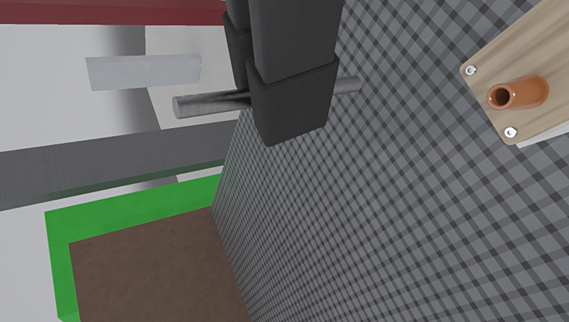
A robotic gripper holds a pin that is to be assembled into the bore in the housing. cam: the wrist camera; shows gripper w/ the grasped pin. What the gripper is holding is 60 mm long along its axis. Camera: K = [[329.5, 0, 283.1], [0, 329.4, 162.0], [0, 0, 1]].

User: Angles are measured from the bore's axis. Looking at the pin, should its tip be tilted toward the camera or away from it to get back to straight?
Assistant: toward
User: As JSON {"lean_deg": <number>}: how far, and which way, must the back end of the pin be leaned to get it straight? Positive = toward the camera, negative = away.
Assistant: {"lean_deg": -2}
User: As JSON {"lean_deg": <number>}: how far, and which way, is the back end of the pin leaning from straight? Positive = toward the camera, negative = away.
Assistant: {"lean_deg": 2}
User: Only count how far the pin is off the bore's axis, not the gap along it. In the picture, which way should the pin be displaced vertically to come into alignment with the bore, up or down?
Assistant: Down
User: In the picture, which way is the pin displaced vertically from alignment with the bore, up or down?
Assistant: Up
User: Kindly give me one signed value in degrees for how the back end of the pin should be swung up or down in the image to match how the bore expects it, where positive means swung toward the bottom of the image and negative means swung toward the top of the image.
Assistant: -2°
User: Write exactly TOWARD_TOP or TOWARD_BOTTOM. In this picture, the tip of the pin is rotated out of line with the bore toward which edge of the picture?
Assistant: TOWARD_TOP
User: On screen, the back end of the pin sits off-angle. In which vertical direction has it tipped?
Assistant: Down
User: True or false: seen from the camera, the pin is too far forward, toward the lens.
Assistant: False
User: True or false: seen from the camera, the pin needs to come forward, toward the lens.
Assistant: True
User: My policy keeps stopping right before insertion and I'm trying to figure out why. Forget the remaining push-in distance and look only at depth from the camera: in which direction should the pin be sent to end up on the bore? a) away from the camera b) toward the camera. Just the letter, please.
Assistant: b
